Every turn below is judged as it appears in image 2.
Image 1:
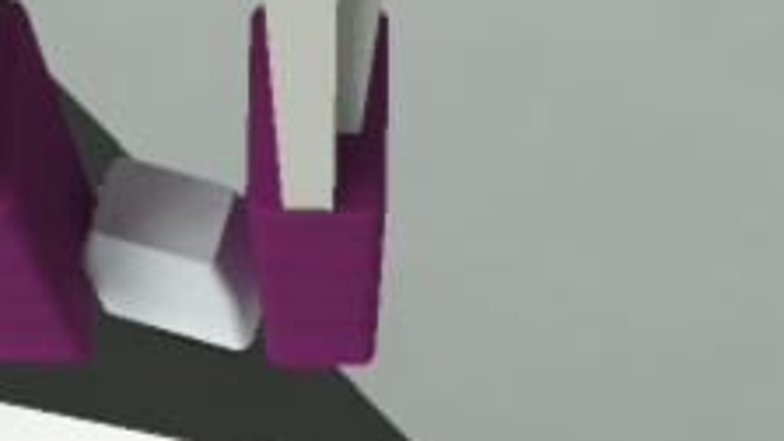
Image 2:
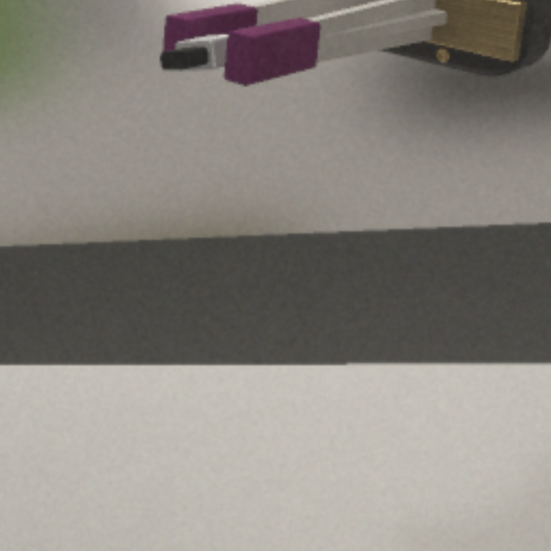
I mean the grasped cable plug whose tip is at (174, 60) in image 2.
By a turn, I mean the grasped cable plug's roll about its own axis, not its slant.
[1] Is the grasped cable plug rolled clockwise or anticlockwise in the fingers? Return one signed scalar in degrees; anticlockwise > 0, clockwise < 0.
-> 16

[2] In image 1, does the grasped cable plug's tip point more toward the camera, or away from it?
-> away
